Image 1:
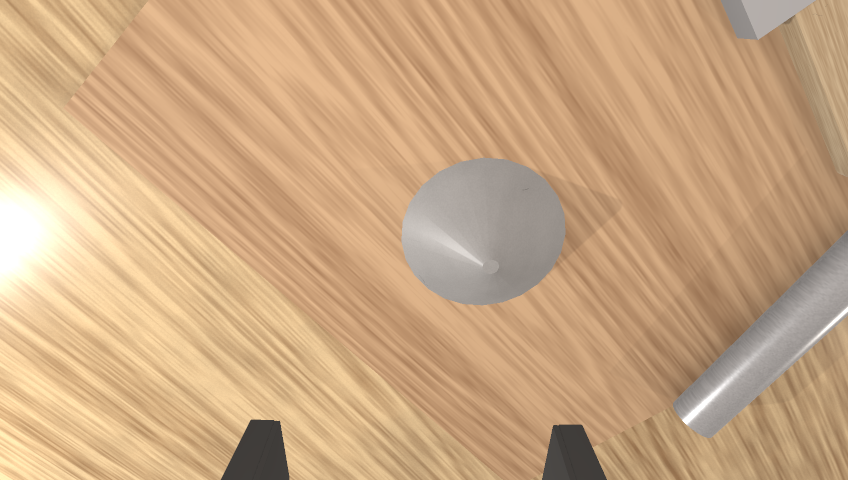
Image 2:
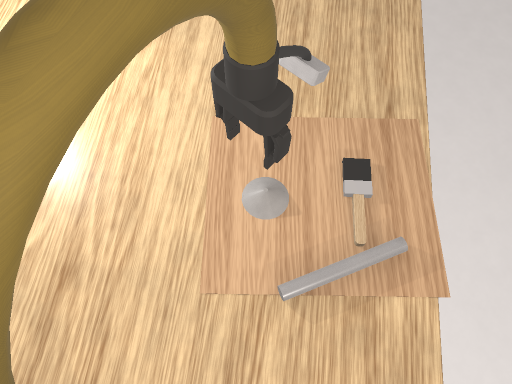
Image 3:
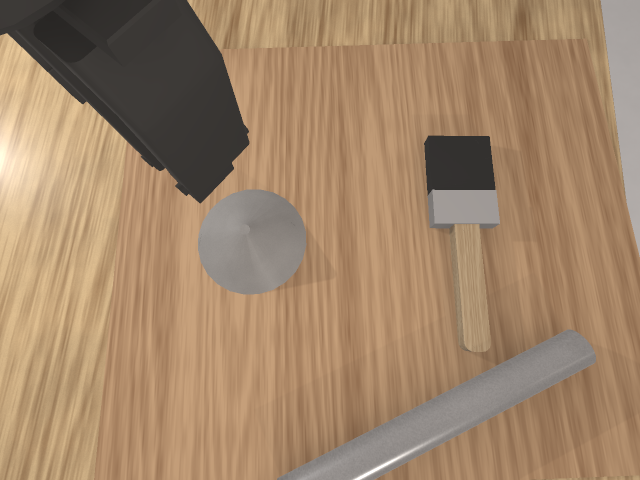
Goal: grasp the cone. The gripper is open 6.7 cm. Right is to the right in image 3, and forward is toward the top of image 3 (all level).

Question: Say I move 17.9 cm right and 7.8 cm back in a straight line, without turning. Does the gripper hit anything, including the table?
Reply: No.
